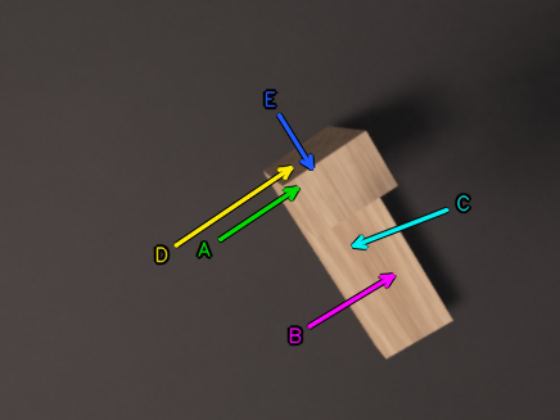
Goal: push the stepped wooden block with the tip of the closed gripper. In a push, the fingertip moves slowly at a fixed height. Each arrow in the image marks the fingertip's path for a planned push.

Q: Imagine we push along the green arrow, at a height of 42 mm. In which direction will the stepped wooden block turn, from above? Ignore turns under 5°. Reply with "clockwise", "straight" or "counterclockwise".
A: clockwise
